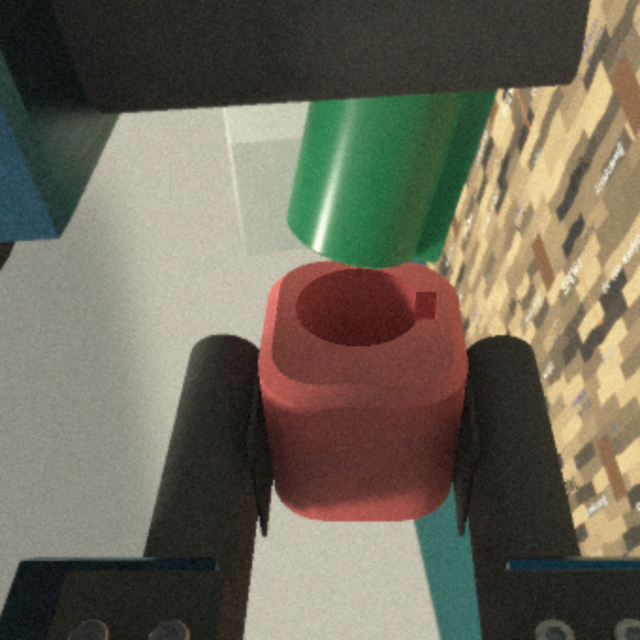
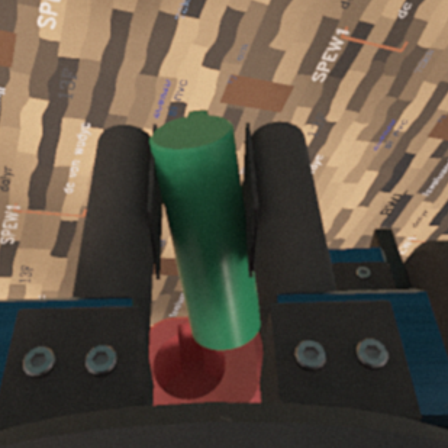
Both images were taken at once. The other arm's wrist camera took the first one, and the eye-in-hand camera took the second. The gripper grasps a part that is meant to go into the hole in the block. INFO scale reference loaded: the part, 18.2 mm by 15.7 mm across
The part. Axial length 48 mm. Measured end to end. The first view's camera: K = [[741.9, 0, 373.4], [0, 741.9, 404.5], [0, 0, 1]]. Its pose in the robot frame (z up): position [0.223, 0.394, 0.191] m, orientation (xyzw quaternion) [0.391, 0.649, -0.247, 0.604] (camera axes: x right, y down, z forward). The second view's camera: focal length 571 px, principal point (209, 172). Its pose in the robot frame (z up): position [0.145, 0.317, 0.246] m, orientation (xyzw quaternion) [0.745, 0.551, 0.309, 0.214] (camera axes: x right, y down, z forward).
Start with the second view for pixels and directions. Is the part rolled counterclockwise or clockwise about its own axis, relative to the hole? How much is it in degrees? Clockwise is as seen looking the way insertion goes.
Clockwise, 6°
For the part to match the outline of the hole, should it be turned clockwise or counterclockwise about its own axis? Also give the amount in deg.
Counterclockwise, 6°
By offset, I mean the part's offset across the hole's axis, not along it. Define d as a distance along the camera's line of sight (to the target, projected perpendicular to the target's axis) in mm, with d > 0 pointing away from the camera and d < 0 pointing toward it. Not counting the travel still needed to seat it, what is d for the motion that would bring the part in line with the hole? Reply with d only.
1.1
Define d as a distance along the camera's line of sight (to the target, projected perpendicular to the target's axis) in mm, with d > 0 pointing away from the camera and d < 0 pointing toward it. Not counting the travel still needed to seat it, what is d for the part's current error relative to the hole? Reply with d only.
-1.1
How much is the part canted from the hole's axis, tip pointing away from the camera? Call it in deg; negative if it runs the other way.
-14
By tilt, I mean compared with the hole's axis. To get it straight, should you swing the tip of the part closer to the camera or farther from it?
farther
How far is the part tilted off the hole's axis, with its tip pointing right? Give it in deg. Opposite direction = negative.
5
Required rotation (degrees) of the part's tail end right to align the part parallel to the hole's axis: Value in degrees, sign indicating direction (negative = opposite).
5
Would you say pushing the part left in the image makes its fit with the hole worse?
No
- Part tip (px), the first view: (351, 235)
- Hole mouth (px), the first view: (358, 305)
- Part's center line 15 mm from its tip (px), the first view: (385, 108)
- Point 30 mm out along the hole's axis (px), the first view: (357, 96)
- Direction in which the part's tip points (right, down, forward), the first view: [-0.25, 0.75, 0.61]
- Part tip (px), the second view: (226, 325)
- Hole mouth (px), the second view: (189, 364)
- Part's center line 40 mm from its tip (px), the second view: (197, 168)
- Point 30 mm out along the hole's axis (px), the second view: (180, 291)
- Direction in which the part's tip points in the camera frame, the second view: [0.15, 0.87, 0.47]
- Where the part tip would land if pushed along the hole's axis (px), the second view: (227, 365)
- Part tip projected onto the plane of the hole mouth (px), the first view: (353, 348)
